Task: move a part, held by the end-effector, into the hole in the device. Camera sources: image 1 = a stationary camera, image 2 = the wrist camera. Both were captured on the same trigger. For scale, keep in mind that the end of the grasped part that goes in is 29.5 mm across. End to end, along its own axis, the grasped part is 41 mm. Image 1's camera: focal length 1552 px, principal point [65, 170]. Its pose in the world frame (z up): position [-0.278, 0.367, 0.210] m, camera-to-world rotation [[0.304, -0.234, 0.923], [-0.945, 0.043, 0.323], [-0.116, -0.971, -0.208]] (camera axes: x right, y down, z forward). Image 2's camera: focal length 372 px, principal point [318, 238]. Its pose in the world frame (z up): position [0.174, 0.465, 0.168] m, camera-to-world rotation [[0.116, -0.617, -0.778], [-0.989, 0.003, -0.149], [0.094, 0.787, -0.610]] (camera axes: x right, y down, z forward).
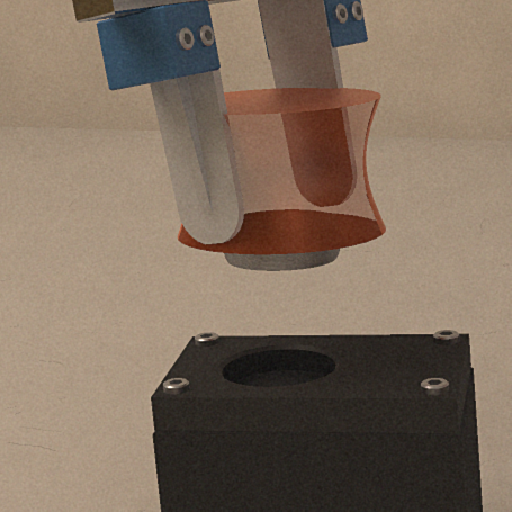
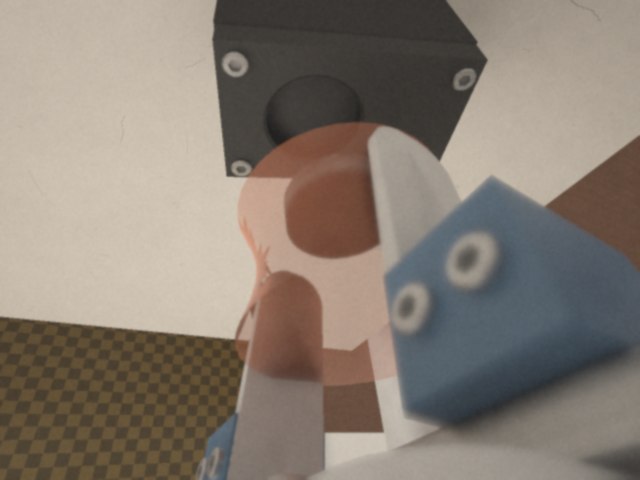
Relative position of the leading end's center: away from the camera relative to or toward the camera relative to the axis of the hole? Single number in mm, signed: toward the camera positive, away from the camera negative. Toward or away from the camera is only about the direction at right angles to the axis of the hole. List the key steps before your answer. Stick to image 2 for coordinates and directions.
Image 2: leading end at [337, 196], hole at [314, 123]
Image 1: leading end at [281, 258], hole at [278, 364]
Let g be the gap along the axis, d the offset away from image 2's camera, and s the offset to the right in image 2
s ≈ 3.3 mm
In image 2 it looks 19.7 mm out along the axis: 0.58 g + 0.82 d - 0.02 s = 19.7
In image 1 it looks 27.1 mm out along the axis: 0.94 g - 0.34 d + 0.02 s = 27.1
Solving: g = 29.8 mm, d = 3.0 mm
=> -3.0
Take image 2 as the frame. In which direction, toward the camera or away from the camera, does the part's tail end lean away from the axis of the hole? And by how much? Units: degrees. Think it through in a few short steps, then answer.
If it were straight, the part would be seen about 46° from end-on
It's seen about 43° from end-on
Its tail end leans 46 - 43 = 3° toward the camera, so its leading end points away from the camera
=> Toward, 3°
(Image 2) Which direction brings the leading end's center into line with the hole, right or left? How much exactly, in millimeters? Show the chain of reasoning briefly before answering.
Leading end at [337, 196], hole at [314, 123]
Gap along the axis ≈ 29.8 mm
Pushed straight in, it lands at [325, 129]
Its miss has a component of 10.5 px right
Scale that way ≈ 3.15 px/mm
Offset = 10.5 / 3.15 = 3.3 mm
=> Left, 3.3 mm
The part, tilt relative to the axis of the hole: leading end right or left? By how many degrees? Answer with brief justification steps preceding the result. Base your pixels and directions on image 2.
Leading end at [337, 196]
30 mm back along its center line: [359, 287]
If it were straight, that would be at [354, 292]
The difference has a component of 6.1 px right
At about 4.53 px/mm, that's 6.1 / 4.53 = 1.3 mm
Its tail end leans asin(1.3 / 30) = 2° that way, so its leading end points left
=> Left, 2°
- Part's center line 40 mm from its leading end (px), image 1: [274, 104]
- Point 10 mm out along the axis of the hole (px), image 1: [274, 329]
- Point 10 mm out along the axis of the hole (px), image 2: [317, 143]
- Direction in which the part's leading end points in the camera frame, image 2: [-0.13, -0.74, 0.66]
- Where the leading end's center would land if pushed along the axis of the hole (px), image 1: [291, 367]
